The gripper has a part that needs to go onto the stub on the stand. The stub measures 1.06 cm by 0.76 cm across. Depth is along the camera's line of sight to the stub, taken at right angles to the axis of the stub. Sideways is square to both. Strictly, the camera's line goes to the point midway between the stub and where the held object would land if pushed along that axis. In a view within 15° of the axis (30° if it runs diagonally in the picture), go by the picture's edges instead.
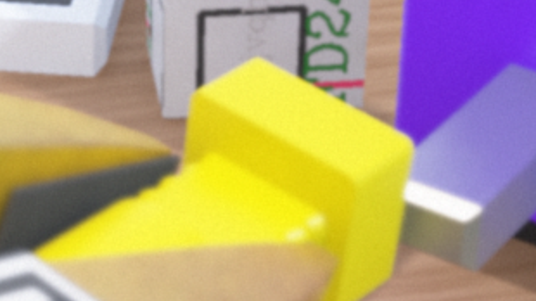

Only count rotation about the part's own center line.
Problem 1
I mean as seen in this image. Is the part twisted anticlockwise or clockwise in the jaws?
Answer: anticlockwise
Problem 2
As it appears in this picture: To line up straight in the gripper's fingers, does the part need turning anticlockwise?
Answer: no
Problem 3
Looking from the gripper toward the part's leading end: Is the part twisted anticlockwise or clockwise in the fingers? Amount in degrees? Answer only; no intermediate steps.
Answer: anticlockwise, 4°
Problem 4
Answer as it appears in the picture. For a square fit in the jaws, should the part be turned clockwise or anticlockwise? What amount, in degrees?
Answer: clockwise, 4°
